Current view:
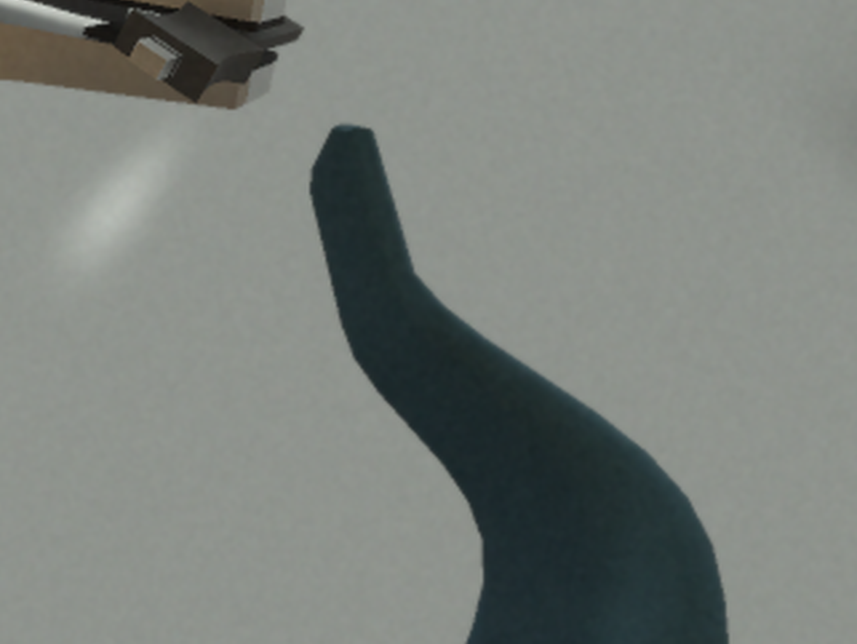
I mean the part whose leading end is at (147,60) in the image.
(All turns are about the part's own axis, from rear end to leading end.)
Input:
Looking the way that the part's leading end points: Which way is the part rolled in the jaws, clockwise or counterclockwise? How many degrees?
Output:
21° counterclockwise
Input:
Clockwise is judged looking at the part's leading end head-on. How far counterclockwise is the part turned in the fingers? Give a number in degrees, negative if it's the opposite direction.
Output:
-21
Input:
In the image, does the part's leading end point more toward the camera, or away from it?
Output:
toward
